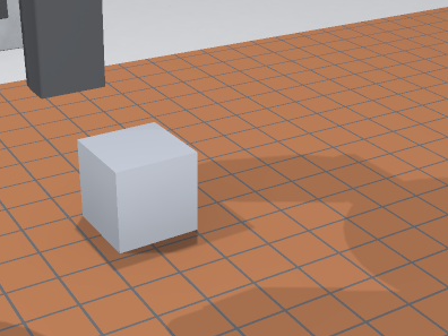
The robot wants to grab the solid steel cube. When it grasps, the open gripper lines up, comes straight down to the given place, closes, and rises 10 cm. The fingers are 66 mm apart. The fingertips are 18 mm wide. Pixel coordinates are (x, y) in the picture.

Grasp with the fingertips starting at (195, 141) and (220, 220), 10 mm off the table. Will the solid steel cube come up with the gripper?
No
